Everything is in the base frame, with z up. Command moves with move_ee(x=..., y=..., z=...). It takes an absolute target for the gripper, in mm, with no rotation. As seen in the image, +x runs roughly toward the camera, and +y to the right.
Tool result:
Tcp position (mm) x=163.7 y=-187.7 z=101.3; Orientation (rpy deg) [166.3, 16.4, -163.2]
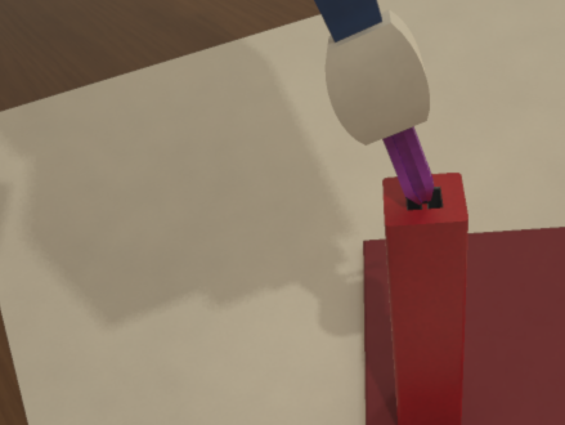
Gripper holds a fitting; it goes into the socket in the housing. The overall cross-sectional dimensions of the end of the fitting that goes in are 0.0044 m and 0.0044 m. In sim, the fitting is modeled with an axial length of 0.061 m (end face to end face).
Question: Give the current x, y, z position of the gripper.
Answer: x=163.7 y=-187.7 z=101.3

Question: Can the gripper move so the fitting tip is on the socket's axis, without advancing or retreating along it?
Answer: move_ee(x=162.4, y=-187.7, z=101.3)
